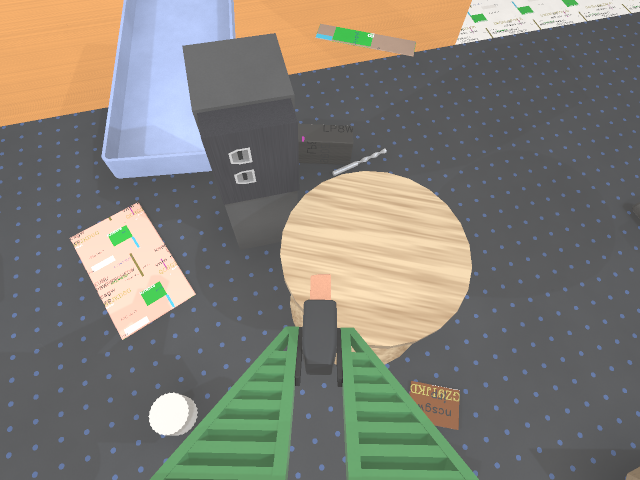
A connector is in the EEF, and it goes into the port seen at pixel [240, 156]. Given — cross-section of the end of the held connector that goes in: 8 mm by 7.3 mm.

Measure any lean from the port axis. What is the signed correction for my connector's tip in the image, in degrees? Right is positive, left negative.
-15°

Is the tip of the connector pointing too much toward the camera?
No

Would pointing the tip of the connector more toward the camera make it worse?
No

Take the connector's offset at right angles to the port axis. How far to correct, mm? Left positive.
20.5 mm

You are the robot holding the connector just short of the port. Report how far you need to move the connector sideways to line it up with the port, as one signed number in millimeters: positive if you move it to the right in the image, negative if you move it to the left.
-20.5 mm

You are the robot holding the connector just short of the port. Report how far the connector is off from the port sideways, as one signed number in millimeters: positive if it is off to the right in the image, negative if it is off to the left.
+20.5 mm

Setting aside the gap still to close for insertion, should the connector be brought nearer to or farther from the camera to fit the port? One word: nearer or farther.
farther
